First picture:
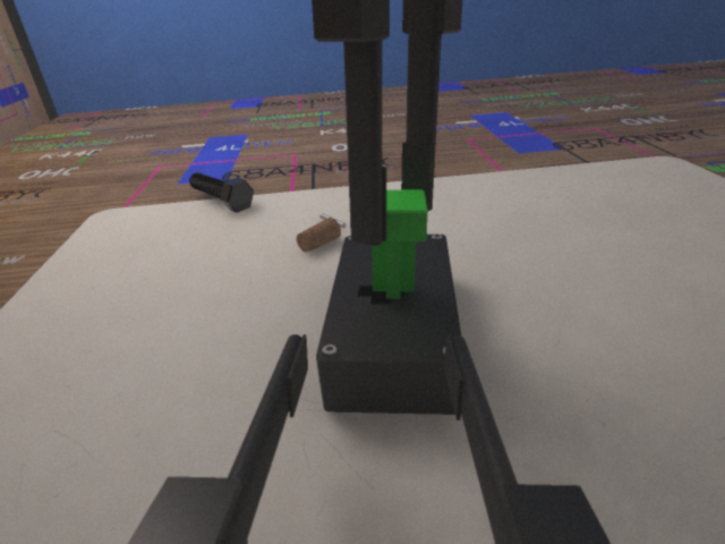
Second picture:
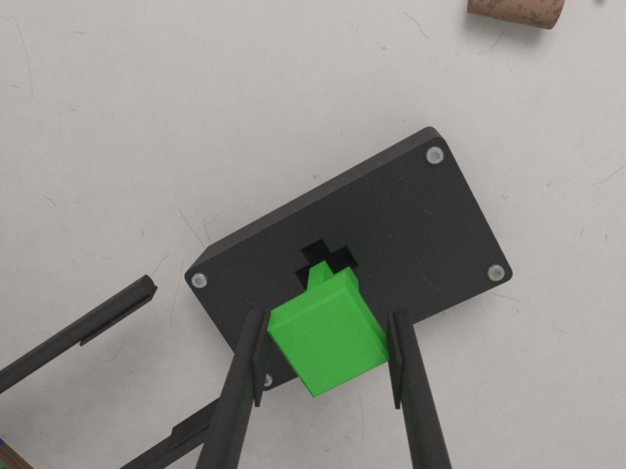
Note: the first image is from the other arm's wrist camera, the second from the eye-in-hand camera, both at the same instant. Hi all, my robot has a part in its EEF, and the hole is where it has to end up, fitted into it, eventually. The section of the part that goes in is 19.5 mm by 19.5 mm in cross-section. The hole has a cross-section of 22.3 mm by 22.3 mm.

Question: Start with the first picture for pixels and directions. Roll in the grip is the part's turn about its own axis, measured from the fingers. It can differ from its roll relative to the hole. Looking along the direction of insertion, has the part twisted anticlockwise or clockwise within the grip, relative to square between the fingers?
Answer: anticlockwise
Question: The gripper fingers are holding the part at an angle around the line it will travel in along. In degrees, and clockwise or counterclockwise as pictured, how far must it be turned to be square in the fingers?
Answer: 31 degrees, clockwise
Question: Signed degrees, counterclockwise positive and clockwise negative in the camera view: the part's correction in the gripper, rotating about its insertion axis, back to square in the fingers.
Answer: -31°
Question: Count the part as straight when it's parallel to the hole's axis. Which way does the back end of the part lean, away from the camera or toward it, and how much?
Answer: Away from the camera, 3 degrees.
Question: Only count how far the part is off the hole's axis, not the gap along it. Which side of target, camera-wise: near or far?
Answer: Near.
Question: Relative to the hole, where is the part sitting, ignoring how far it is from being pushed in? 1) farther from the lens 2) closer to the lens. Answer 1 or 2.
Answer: 2
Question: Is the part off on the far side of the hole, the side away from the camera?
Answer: No
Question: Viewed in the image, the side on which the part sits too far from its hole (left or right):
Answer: Right
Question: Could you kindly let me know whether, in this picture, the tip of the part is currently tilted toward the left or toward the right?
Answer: The tip is tilted toward the left.
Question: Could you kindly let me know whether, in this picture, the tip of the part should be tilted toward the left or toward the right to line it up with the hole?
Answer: The tip should be tilted toward the right.
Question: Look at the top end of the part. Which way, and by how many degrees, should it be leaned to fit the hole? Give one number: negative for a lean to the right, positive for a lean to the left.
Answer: +2°
